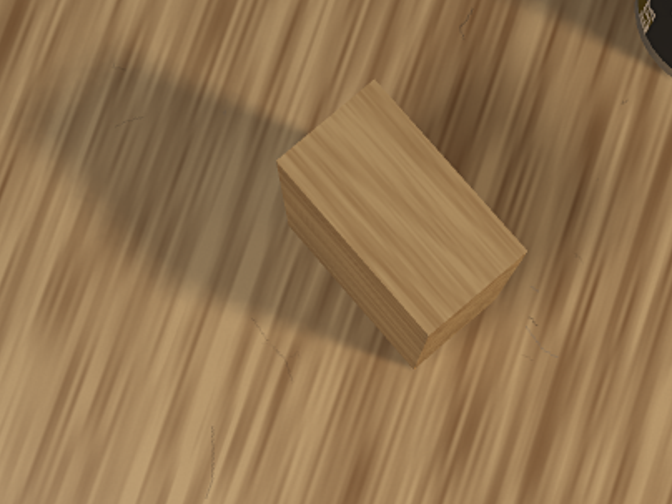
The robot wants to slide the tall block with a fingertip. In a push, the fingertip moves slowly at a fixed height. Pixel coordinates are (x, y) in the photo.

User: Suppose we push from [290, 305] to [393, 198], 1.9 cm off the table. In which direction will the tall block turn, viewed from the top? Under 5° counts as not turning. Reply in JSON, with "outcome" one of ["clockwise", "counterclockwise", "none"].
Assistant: {"outcome": "clockwise"}
